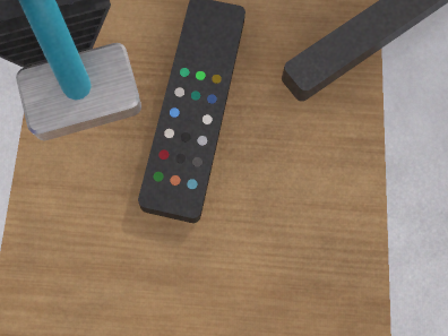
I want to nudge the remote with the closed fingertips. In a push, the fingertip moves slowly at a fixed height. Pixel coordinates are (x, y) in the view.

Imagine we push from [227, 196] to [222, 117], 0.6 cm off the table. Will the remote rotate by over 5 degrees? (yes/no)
no
